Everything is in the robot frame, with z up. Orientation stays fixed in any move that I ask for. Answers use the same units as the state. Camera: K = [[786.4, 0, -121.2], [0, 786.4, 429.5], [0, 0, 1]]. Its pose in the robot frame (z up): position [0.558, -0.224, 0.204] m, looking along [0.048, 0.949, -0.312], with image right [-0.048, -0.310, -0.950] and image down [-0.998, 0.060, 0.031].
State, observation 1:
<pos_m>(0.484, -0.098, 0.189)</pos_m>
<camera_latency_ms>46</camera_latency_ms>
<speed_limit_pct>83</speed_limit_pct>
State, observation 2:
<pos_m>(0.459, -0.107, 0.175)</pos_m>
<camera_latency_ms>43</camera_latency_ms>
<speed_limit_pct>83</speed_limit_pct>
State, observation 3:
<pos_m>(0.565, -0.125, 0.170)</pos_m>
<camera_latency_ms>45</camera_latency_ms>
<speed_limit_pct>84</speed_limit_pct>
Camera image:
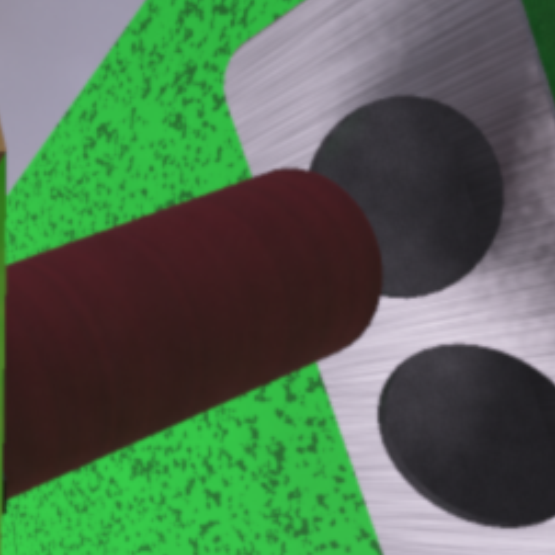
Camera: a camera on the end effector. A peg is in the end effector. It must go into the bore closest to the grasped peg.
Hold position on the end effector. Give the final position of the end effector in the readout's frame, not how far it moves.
(0.565, -0.125, 0.170)
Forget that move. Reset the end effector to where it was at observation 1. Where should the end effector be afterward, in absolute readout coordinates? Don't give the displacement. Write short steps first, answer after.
Now at (0.565, -0.125, 0.170)
Move by (-0.081, 0.027, 0.019)
x: 0.565 - 0.081 = 0.484
y: -0.125 + 0.027 = -0.098
z: 0.170 + 0.019 = 0.189
=> (0.484, -0.098, 0.189)
